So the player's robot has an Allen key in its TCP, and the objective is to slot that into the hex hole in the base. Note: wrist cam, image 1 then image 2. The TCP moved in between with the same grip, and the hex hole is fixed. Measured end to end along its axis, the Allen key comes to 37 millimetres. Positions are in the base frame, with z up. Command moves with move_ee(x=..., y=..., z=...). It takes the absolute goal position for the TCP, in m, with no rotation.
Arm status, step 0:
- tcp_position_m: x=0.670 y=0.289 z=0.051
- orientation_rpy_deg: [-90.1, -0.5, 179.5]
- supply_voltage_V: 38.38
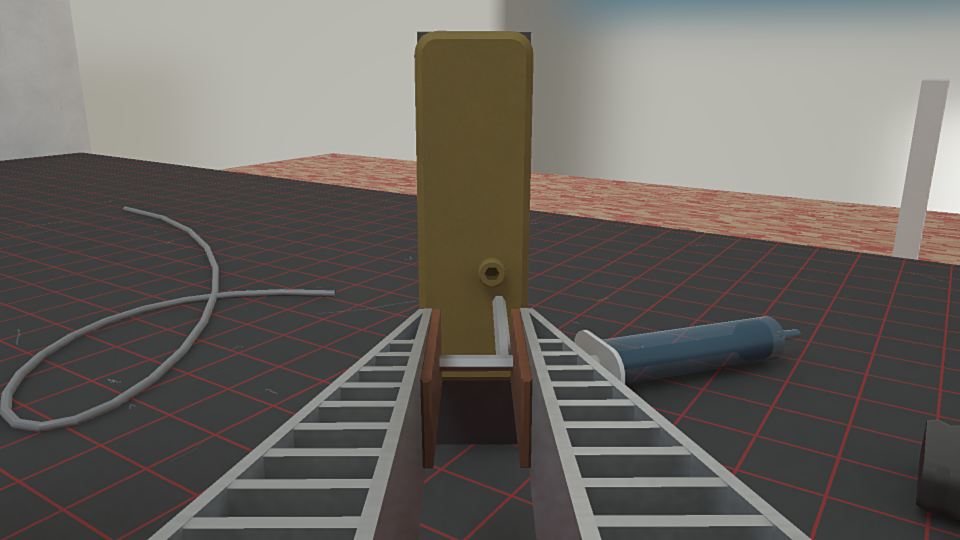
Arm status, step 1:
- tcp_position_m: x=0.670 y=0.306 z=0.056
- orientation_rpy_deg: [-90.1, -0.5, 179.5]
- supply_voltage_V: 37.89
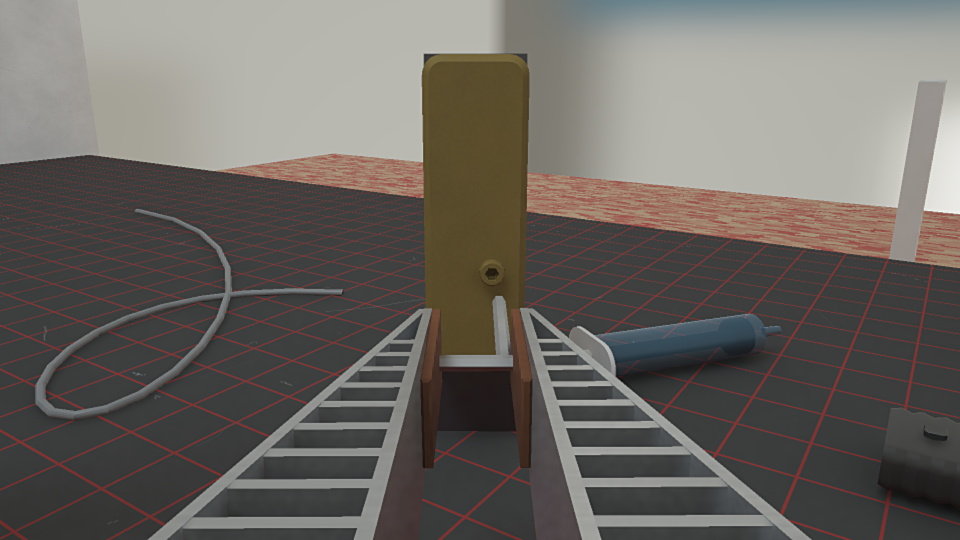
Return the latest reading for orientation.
[-90.1, -0.5, 179.5]
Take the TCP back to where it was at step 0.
move_ee(x=0.670, y=0.289, z=0.051)
